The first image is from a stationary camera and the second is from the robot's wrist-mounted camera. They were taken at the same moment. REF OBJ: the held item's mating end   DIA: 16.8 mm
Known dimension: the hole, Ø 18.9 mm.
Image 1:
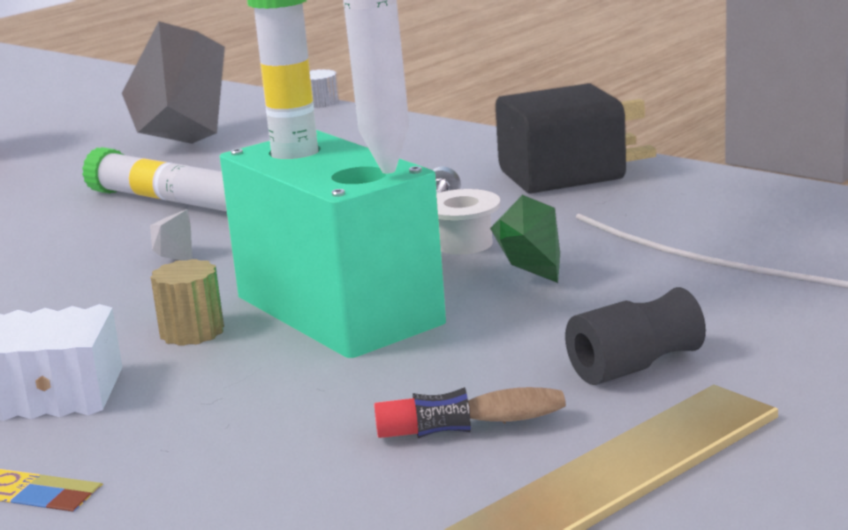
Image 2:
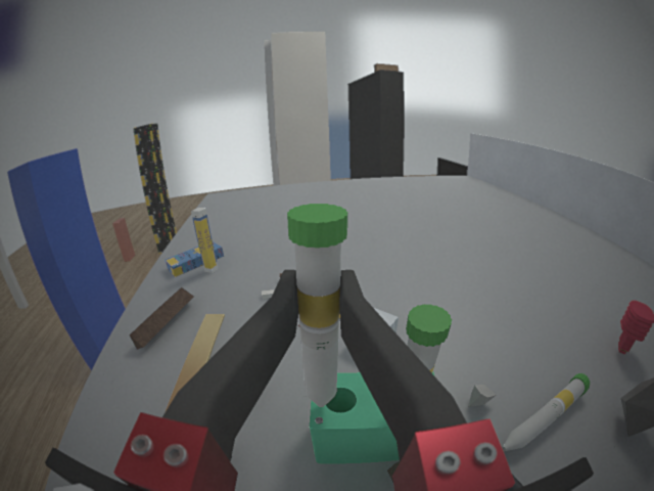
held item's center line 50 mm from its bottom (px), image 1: (372, 22)
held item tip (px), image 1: (388, 171)
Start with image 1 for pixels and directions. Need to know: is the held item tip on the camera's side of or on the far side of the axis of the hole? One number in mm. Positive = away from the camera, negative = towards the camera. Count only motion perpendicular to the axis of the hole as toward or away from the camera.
-7
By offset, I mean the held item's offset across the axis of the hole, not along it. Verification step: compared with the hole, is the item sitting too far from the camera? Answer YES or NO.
NO
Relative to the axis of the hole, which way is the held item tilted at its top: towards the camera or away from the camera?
away
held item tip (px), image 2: (321, 404)
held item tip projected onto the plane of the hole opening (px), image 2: (321, 406)
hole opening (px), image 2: (340, 399)
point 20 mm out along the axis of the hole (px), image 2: (340, 379)
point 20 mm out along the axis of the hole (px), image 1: (353, 118)
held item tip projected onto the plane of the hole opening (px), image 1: (389, 178)
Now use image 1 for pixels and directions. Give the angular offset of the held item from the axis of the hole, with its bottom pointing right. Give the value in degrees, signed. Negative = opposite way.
1
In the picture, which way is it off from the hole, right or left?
right
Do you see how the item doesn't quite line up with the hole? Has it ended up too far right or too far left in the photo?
It's ended up too far right.
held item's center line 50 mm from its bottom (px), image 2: (319, 345)
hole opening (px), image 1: (359, 175)
